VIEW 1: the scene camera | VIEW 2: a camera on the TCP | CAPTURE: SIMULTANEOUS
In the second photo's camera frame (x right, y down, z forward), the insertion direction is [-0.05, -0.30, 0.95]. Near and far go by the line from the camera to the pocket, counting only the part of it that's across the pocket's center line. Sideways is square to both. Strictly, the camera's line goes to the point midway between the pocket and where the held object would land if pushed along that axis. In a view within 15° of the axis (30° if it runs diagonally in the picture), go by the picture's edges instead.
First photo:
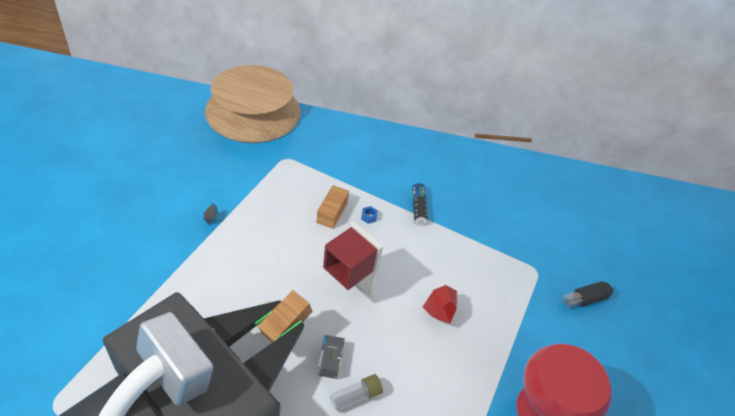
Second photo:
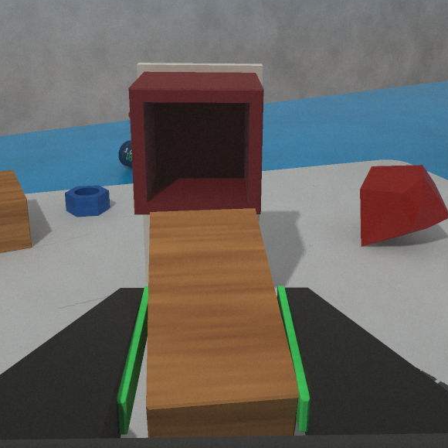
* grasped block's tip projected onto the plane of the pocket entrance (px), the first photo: [337, 275]
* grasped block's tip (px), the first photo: [303, 300]
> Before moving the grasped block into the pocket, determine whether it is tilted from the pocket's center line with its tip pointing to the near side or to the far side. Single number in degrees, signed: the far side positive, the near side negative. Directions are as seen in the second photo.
-14
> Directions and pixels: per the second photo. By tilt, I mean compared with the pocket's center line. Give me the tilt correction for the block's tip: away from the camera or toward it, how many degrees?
Away from the camera, 14°
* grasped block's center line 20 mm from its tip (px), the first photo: [286, 318]
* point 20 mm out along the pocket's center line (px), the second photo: [194, 178]
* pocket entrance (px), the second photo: [197, 154]
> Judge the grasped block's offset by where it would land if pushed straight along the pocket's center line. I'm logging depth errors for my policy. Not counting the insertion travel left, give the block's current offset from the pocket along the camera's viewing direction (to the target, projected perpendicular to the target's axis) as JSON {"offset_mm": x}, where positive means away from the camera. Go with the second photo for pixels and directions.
{"offset_mm": 8.1}
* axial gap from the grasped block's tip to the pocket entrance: 39.2 mm
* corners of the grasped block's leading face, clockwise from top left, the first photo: [292, 289], [309, 302], [312, 311], [296, 298]
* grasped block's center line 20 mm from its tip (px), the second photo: [210, 328]
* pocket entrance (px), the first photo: [336, 268]
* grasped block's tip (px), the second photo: [202, 250]
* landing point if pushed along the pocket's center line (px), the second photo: [206, 185]
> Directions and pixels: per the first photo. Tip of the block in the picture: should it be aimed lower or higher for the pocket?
lower
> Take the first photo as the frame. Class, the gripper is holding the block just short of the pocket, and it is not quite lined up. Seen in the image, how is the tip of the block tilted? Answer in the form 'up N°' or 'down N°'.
up 11°
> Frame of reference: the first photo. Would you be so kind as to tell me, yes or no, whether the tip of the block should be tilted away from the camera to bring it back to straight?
Yes
